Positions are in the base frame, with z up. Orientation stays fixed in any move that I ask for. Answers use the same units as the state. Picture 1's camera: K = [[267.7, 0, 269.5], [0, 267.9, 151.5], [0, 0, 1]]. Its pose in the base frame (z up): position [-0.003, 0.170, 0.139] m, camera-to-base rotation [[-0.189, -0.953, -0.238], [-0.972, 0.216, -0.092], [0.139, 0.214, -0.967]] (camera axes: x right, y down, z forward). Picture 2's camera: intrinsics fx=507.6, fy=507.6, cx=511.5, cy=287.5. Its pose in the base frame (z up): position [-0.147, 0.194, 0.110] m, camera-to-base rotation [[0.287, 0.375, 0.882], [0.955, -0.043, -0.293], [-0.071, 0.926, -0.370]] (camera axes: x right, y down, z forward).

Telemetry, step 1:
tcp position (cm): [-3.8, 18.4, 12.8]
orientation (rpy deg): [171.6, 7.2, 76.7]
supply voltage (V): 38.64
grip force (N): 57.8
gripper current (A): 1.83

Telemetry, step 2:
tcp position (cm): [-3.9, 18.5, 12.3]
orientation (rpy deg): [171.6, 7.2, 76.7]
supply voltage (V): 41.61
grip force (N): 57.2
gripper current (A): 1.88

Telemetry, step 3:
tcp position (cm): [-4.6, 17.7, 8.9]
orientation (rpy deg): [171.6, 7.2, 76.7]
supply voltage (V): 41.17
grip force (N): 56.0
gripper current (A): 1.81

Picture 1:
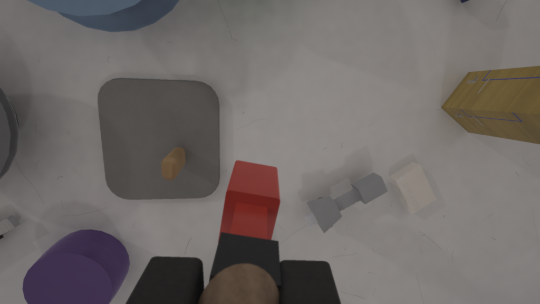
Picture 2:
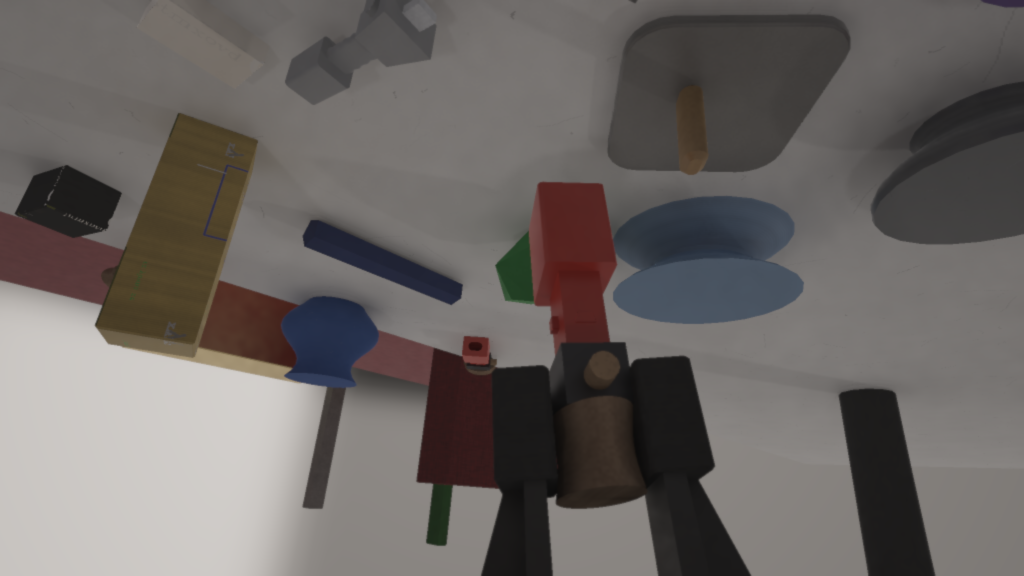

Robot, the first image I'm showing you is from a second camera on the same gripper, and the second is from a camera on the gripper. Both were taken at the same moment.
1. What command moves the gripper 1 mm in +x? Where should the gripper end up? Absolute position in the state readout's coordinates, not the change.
[-4.5, 17.7, 8.9]
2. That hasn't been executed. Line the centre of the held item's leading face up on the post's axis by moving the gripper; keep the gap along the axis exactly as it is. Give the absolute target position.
[-3.6, 20.9, 8.9]
